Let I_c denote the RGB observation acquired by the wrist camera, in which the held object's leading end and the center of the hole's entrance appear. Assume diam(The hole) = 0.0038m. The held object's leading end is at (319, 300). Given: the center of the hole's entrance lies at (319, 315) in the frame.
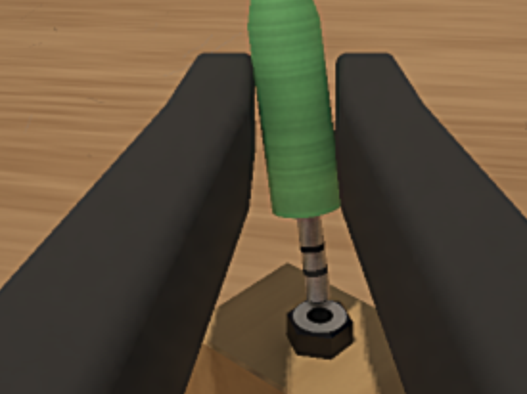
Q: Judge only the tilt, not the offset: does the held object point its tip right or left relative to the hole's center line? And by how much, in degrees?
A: right, 8 degrees
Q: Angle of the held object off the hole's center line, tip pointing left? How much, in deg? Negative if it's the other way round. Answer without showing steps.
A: -8
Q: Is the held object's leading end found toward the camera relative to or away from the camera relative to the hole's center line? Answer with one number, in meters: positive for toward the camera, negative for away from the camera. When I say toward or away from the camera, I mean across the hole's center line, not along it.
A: -0.0029
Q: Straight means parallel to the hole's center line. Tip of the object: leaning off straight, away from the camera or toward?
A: Toward
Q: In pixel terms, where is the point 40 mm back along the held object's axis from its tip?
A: (284, 25)
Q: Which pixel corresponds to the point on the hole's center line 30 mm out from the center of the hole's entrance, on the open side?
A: (322, 125)
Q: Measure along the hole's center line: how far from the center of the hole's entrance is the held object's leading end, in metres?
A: 0.0005 m
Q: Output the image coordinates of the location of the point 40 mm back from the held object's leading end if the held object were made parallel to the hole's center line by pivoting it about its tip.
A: (322, 42)
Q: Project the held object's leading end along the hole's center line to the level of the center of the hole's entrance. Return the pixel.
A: (319, 303)
